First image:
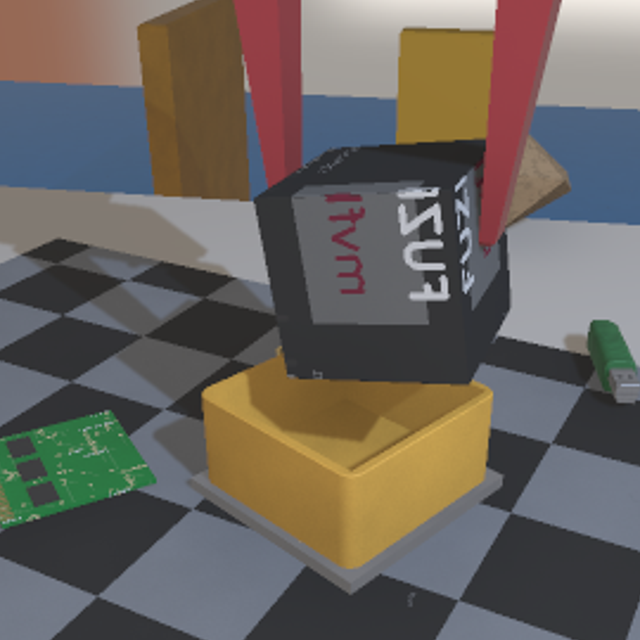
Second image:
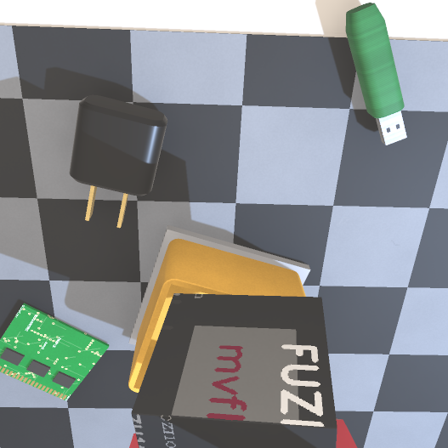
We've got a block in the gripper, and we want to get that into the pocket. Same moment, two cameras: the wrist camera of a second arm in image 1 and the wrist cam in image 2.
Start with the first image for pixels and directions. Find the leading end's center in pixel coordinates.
[404, 341]
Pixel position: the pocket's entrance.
[348, 391]
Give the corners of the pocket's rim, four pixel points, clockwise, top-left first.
[208, 392], [345, 329], [486, 390], [350, 471]
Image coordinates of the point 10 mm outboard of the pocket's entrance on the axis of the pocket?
[348, 360]
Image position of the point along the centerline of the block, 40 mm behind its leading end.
[387, 203]
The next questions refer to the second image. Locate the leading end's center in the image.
[249, 350]
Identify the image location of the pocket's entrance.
[217, 355]
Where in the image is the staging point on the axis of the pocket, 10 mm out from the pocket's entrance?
[218, 374]
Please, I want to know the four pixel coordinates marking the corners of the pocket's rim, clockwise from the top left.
[171, 284], [308, 320], [257, 415], [133, 387]
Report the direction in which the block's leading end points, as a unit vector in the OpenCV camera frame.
[0.14, -0.43, 0.89]
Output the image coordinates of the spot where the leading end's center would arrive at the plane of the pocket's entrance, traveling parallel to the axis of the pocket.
[246, 328]
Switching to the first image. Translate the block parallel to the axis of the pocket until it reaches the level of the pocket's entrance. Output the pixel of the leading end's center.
[402, 378]
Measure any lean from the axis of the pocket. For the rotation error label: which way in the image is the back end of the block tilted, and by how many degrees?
Left, 9°
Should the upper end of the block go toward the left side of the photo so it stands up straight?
No
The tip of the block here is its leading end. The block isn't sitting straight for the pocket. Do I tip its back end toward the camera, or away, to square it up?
Toward
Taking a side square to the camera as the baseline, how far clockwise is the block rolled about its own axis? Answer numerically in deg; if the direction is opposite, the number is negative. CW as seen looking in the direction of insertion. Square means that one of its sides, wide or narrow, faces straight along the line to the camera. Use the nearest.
21
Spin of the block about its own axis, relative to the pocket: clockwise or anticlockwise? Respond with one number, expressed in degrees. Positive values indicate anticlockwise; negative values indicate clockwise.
23
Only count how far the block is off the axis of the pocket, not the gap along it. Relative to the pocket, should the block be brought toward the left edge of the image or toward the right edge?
It should be brought toward the left edge.
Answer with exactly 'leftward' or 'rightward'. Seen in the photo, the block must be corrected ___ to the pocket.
leftward
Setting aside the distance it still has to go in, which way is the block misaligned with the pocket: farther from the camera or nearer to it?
Farther
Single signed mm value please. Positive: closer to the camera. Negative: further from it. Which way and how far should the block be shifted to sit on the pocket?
8.3
